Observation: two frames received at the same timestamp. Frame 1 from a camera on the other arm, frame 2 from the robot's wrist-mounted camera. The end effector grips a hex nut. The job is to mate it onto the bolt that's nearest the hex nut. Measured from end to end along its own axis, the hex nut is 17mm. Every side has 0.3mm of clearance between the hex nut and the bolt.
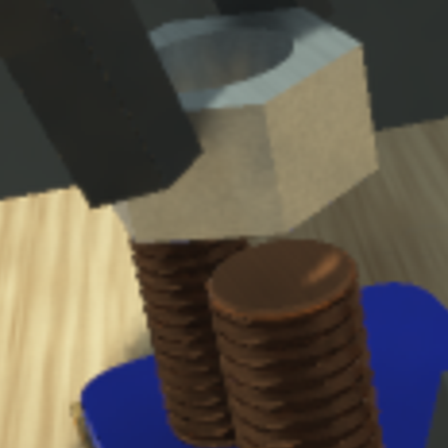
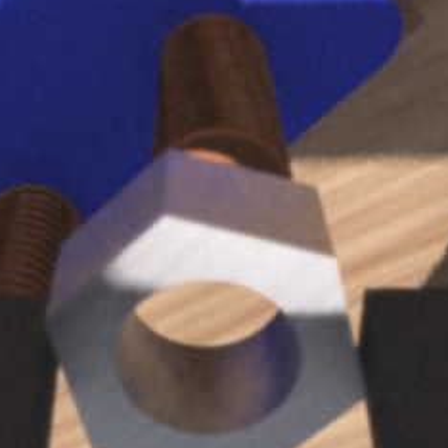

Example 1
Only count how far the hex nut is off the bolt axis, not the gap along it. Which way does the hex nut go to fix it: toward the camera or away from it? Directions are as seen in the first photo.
Toward the camera, 4.5 mm.
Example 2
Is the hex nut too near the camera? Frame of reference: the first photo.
No
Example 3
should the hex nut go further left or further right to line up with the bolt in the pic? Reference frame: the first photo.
further right
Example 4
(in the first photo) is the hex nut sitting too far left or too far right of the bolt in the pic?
too far left
